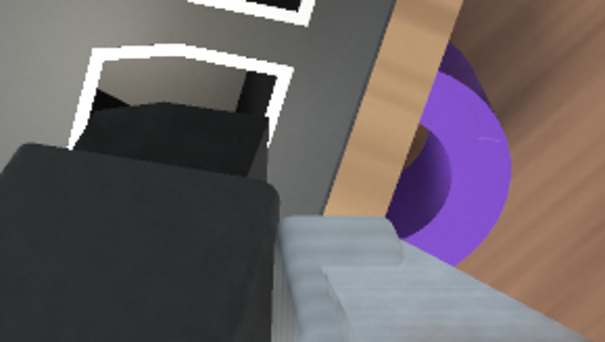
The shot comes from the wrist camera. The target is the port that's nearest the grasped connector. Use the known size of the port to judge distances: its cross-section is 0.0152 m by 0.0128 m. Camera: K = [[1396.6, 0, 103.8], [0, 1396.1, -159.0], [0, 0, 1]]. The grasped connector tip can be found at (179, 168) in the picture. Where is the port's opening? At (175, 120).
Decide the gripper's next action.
Swing the grasped connector's tail end 16.2 degrees right and 4.6 degrees farther from the camera, pivoting on its tip. Roll it 13.1 degrees clockwise, as seen from its tail end. Then push it straight in.
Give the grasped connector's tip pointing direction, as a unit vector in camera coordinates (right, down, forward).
[0.29, -0.29, 0.91]
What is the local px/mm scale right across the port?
11.3
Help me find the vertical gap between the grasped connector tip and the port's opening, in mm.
7
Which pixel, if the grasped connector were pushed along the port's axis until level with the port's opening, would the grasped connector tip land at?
(175, 120)
